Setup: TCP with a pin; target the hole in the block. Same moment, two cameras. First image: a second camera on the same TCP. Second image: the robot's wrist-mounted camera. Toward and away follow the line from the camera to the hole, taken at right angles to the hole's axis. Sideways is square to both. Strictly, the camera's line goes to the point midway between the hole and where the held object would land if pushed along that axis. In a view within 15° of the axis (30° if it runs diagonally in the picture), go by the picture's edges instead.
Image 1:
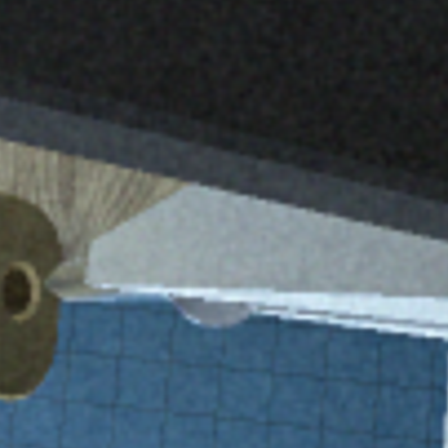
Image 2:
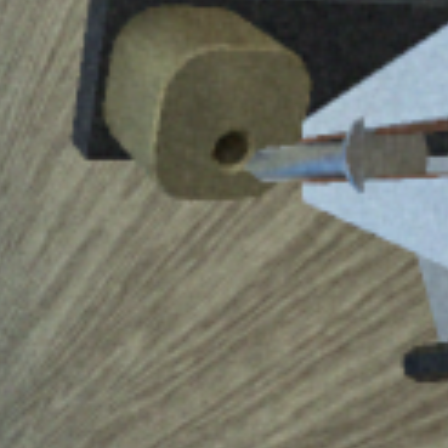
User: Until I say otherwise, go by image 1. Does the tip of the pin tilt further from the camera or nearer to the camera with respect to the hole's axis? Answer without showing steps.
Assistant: Further
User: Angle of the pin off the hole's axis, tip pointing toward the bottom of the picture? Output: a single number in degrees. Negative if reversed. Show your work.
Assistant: Tip at [45, 283]
10 mm back along its center line: [79, 281]
If it were straight, that would be at [107, 282]
The difference has a component of 1.7 px toward the top of the picture
At about 7.81 px/mm, that's 1.7 / 7.81 = 0.2 mm
Its tail end leans asin(0.2 / 10) = 1° that way, so its tip points toward the bottom of the picture
Final answer: 1
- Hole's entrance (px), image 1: [21, 291]
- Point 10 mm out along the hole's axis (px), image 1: [81, 290]
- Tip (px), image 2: [246, 167]
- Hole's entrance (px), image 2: [233, 151]
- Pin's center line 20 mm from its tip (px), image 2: [304, 162]
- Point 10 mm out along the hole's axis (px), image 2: [260, 176]
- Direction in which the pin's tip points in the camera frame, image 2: [-0.28, 0.01, 0.96]
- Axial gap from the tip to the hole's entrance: 2.7 mm
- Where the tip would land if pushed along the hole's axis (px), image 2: [238, 160]
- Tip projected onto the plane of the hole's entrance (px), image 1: [30, 283]
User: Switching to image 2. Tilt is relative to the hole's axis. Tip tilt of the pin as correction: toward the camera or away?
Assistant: As correction, the tip should be tilted 19° toward the camera.
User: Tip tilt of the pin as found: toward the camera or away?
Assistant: As found, the tip is tilted 19° away from the camera.
